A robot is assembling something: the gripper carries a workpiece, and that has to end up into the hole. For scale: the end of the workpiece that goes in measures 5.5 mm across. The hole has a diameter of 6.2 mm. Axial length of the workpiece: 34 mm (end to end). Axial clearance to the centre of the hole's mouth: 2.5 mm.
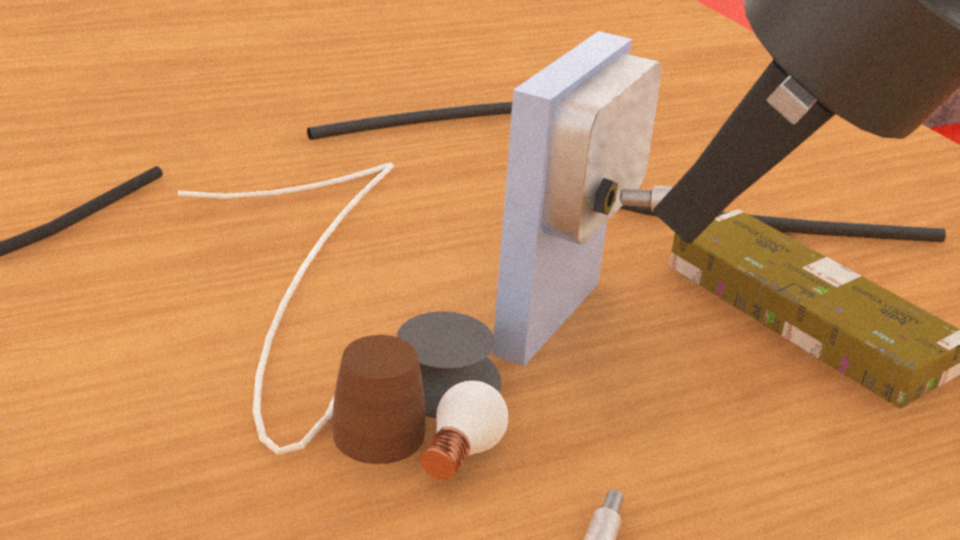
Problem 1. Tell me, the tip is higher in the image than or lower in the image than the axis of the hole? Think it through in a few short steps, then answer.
Tip at [620, 196], hole at [610, 198]
Gap along the axis ≈ 2.5 mm
Pushed straight in, it lands at [613, 194]
Its miss has a component of 4.5 px toward the top of the picture
Scale that way ≈ 3.0 px/mm
Offset = 4.5 / 3.0 = 1.5 mm
Final answer: Higher
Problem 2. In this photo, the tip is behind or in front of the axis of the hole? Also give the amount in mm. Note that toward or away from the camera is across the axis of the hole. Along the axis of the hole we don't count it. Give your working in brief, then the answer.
Tip at [620, 196], hole at [610, 198]
Gap along the axis ≈ 2.5 mm
Pushed straight in, it lands at [613, 194]
Its miss has a component of 2.0 px away from the viewer
Scale that way ≈ 0.88 px/mm
Offset = 2.0 / 0.88 = 2.3 mm
Final answer: Behind, 2.3 mm
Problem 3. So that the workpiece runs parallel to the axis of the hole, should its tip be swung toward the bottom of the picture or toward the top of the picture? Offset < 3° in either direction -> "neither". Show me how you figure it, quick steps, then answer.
Tip at [620, 196]
10 mm back along its center line: [650, 198]
If it were straight, that would be at [648, 204]
The difference has a component of 6.5 px toward the top of the picture
At about 3.03 px/mm, that's 6.5 / 3.03 = 2.1 mm
Its back end leans asin(2.1 / 10) = 12° that way, so its tip points toward the bottom of the picture
Final answer: Up
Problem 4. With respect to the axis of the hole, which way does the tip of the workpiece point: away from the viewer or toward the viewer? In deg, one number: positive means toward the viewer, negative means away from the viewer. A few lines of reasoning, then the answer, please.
If it were straight, the workpiece would be seen about 73° from end-on
It's seen about 79° from end-on
Its back end leans 79 - 73 = 6° away from the viewer, so its tip points toward the viewer
Final answer: 6
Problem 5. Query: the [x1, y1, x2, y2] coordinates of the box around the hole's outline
[606, 189, 614, 207]
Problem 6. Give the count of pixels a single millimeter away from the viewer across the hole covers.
0.9
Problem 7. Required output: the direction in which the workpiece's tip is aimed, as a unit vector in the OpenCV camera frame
[-0.95, -0.08, 0.31]
